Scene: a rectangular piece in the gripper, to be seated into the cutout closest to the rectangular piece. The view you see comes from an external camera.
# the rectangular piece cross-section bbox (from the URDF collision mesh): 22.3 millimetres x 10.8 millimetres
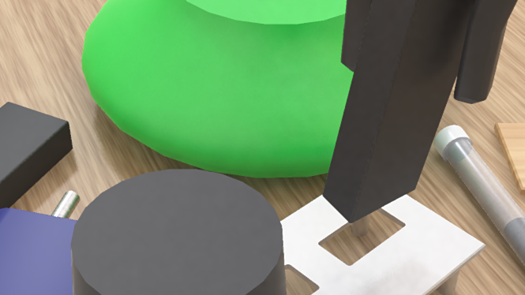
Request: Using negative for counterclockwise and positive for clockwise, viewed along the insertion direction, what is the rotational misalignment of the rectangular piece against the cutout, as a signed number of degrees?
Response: +6°
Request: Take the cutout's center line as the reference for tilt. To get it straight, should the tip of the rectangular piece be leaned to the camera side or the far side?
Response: Lean it 5° to the camera side.
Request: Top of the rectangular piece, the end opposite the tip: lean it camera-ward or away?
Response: Away
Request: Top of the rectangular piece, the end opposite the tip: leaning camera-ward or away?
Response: Camera-ward
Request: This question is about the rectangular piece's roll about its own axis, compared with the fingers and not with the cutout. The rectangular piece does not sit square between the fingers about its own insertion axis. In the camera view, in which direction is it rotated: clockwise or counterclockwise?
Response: Clockwise
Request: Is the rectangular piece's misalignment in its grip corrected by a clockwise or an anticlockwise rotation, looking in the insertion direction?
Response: Anticlockwise
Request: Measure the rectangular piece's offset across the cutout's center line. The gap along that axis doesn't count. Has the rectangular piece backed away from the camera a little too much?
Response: No
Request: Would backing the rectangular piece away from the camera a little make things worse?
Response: No
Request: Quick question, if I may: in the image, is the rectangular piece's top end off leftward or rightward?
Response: It is off 7° rightward.
